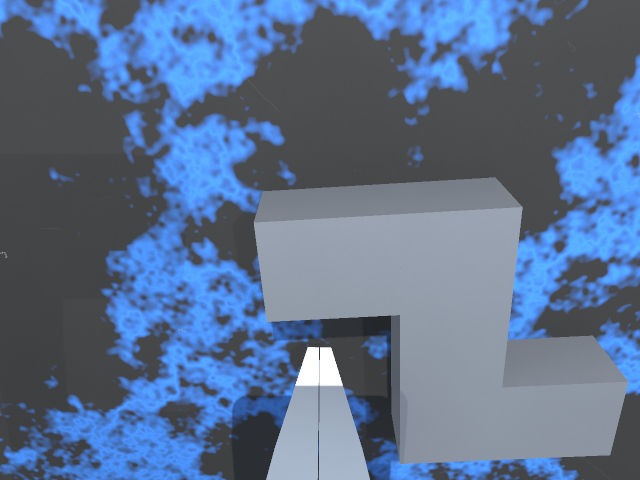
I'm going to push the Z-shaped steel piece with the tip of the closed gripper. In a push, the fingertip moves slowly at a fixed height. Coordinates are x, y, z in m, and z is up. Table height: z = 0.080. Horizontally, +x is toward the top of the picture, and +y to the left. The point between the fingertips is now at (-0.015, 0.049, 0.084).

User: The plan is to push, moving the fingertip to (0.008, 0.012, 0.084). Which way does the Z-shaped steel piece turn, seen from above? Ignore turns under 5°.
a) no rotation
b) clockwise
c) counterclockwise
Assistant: a
